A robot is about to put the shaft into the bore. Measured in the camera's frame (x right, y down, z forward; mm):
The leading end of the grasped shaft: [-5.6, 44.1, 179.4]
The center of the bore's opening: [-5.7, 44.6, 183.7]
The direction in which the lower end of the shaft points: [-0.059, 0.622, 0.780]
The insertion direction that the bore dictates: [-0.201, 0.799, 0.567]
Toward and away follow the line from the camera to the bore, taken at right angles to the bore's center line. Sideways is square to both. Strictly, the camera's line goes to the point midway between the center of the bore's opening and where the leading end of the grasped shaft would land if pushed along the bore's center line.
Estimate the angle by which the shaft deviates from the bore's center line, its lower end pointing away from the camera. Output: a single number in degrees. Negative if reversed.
17.3
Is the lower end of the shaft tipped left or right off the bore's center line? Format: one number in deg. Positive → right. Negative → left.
4.7
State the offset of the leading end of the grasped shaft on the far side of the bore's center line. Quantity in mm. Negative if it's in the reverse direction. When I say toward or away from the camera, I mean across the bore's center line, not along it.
-3
